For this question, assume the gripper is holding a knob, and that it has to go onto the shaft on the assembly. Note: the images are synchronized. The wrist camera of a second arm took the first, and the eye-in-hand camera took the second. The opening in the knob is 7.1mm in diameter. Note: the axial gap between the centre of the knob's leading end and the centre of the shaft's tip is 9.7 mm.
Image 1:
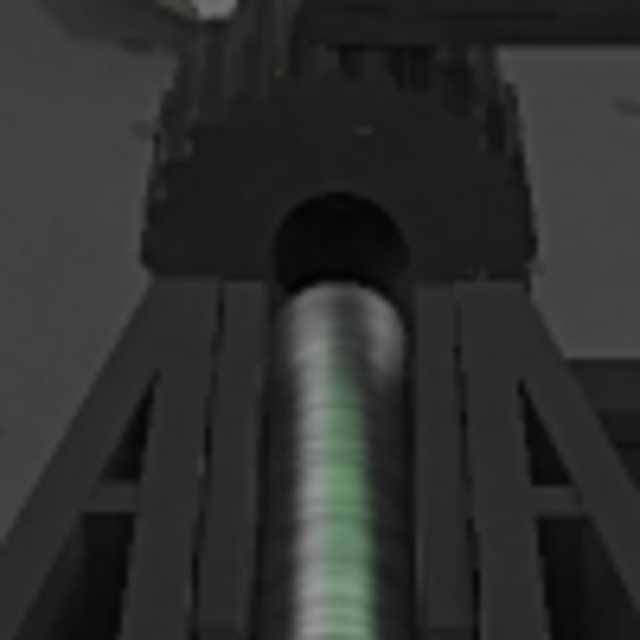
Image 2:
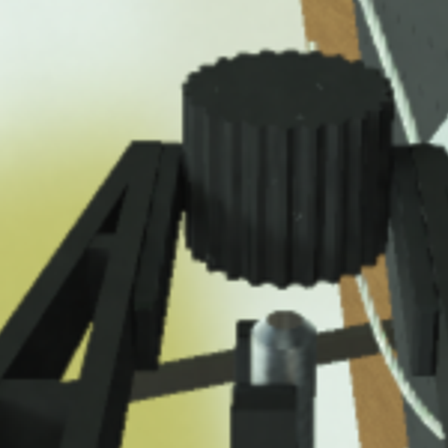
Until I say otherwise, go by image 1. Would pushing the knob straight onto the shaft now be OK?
Yes. It's lined up and straight, so push it straight on.
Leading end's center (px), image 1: (338, 255)
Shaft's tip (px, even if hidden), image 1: (337, 334)
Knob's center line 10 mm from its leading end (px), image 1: (339, 182)
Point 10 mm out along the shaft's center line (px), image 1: (338, 252)
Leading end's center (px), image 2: (285, 238)
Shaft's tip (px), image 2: (284, 319)
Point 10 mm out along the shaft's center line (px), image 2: (285, 235)
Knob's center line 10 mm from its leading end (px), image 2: (287, 149)
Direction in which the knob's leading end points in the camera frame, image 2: [0.00, 0.93, 0.38]
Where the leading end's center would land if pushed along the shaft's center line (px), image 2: (284, 319)
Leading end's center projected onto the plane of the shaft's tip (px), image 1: (337, 334)
